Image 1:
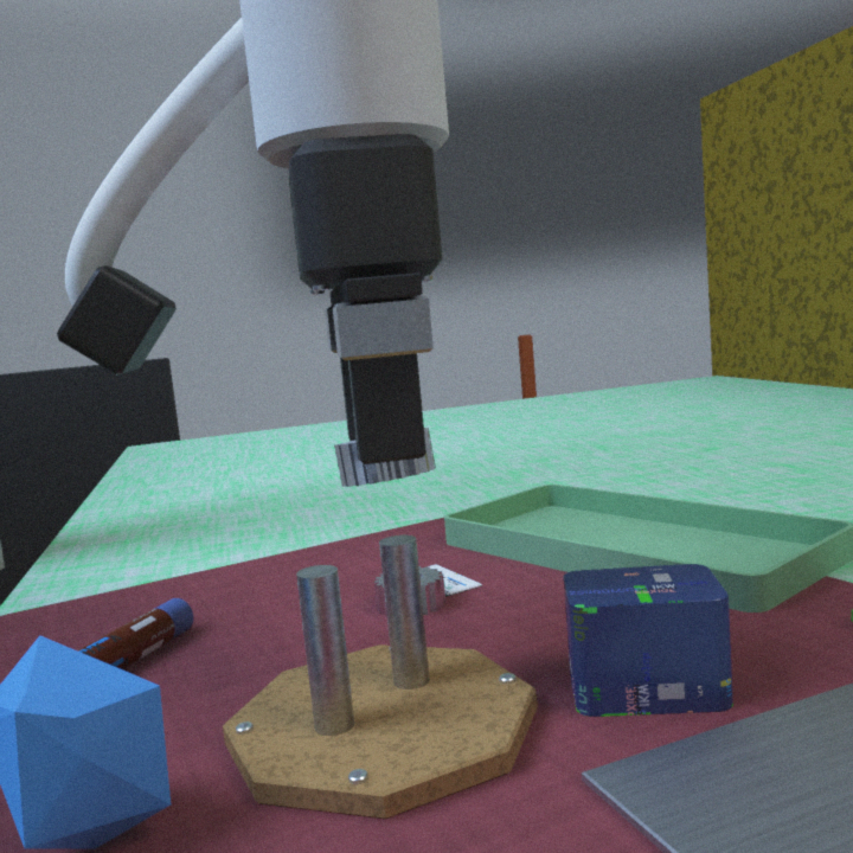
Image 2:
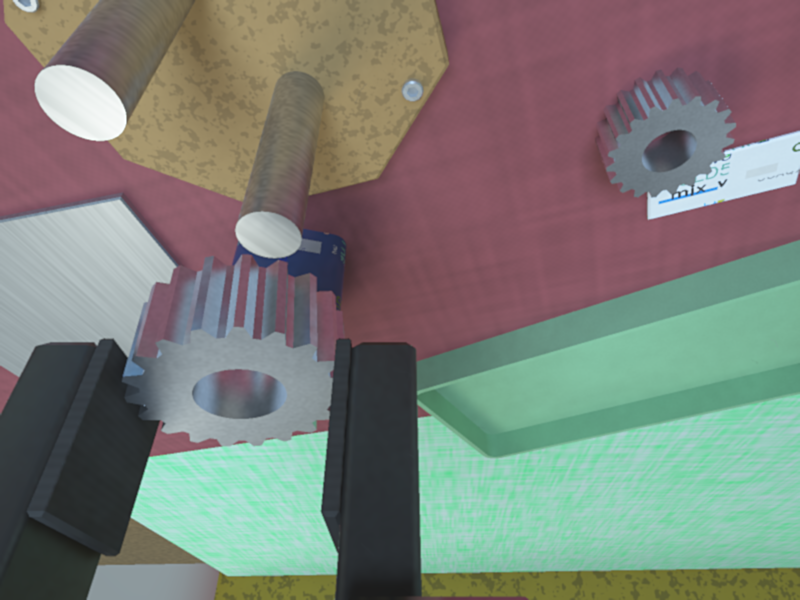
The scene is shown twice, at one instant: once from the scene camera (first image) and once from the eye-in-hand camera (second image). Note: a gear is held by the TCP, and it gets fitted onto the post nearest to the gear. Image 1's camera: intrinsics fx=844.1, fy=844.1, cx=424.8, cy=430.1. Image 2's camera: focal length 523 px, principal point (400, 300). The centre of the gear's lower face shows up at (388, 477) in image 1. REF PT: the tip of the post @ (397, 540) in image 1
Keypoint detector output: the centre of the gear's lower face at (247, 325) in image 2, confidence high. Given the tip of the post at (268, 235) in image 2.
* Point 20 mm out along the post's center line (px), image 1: (391, 481)

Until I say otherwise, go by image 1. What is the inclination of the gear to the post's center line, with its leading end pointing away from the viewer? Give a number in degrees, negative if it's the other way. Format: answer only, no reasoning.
-6

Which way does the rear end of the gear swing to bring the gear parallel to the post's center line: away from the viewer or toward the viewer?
Toward
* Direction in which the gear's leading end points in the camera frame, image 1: [0.18, 0.98, 0.04]
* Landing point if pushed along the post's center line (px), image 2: (267, 232)
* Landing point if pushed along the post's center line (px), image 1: (395, 540)
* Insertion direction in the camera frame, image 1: [0.09, 0.99, 0.14]
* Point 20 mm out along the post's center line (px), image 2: (250, 319)
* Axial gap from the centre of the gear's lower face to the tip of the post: 0.0217 m

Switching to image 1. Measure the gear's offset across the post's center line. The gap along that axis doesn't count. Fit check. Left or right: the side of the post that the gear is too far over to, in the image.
Left

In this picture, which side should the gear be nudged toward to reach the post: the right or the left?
It should be nudged toward the right.
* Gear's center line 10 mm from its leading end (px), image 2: (242, 375)

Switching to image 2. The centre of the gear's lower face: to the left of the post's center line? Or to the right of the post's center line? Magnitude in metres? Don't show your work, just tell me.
0.0003 m left
